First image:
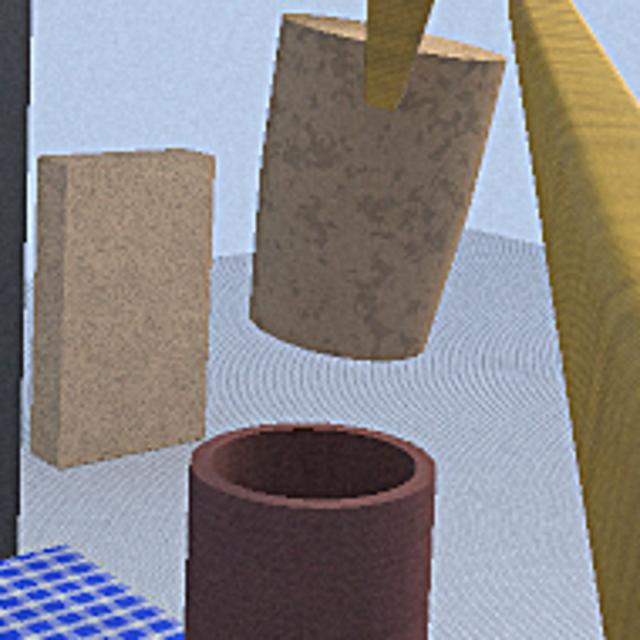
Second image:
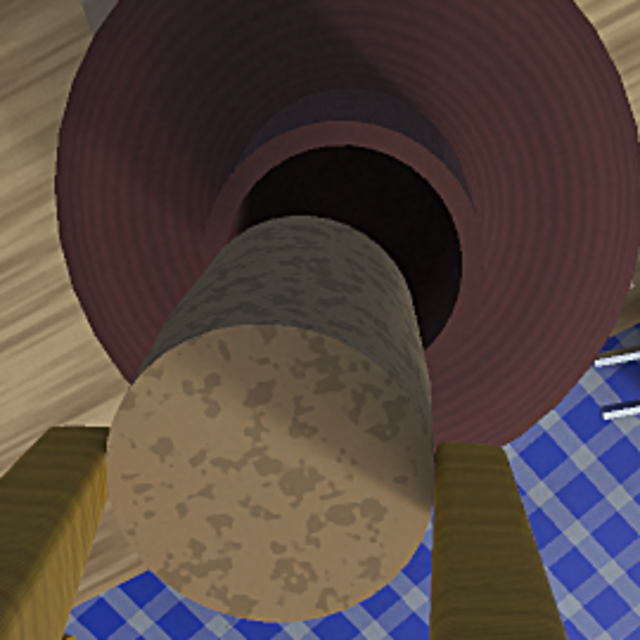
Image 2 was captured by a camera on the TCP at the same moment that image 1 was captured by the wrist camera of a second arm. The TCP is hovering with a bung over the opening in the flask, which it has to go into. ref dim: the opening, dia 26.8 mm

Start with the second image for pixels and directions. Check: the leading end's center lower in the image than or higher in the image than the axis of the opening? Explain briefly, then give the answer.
Leading end at (305,322), opening at (344,265)
Gap along the axis ≈ 18.6 mm
Pushed straight in, it lands at (313,287)
Its miss has a component of 20.9 px toward the bottom of the picture
Scale that way ≈ 8.8 px/mm
Offset = 20.9 / 8.8 = 2.4 mm
So: lower

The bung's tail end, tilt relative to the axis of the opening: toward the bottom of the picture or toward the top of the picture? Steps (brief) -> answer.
Leading end at (305,322)
30 mm back along its center line: (279,442)
If it were straight, that would be at (290,395)
The difference has a component of 47.9 px toward the bottom of the picture
At about 10.96 px/mm, that's 47.9 / 10.96 = 4.4 mm
Its tail end leans asin(4.4 / 30) = 8° that way, so its leading end points toward the top of the picture
So: down

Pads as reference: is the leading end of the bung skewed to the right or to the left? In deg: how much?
0 degrees

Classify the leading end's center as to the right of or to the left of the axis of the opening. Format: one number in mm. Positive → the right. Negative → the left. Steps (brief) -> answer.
Leading end at (305,322), opening at (344,265)
Gap along the axis ≈ 18.6 mm
Pushed straight in, it lands at (313,287)
Its miss has a component of 32.0 px to the left
Scale that way ≈ 8.84 px/mm
Offset = 32.0 / 8.84 = 3.6 mm
So: -3.6
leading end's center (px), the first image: (337,328)
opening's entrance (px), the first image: (313,461)
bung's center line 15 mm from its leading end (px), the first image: (359,214)
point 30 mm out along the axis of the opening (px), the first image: (323,233)
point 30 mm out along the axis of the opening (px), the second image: (337,322)
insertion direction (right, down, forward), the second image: [-0.04, -0.36, 0.93]
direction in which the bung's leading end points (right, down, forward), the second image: [0.00, -0.49, 0.87]
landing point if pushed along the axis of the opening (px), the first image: (330,472)
